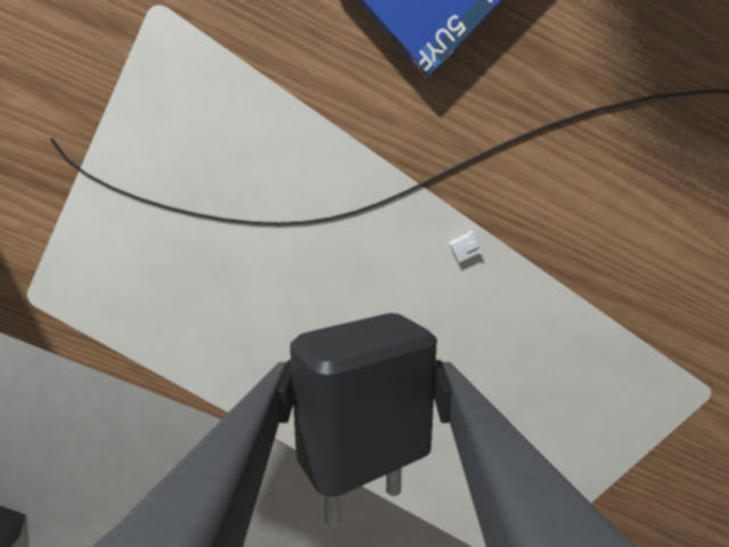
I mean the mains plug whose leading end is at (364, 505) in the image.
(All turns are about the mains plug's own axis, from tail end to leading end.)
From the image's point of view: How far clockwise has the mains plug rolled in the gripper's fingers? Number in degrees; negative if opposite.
-30.9
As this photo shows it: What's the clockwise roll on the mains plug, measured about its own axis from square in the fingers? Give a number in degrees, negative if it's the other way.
-30.9
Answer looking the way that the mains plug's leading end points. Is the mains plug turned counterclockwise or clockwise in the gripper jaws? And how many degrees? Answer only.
counterclockwise, 30.9°
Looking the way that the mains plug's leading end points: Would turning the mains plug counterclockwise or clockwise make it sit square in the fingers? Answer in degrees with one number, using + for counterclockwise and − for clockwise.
-30.9
